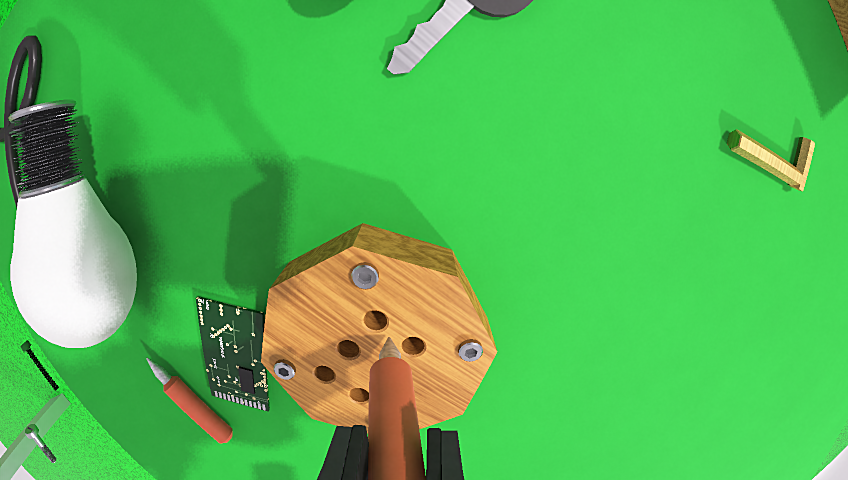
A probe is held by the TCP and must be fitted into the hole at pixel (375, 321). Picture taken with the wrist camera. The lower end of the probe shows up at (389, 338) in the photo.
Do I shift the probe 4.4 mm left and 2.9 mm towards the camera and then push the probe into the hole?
Not yet. Swing the probe's rear end 5° left and 4° away from the camera, pivoting on its tip. Then make that move, and guide it straight in.
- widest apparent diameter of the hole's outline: 24 px
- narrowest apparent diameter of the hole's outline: 19 px
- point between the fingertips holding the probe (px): (398, 448)
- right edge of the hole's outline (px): (386, 323)
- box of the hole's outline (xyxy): [363, 311, 387, 331]
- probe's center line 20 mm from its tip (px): (391, 386)
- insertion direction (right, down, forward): [-0.01, -0.36, 0.93]
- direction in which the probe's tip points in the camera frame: [-0.10, -0.31, 0.95]
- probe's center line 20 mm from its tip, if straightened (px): (383, 389)
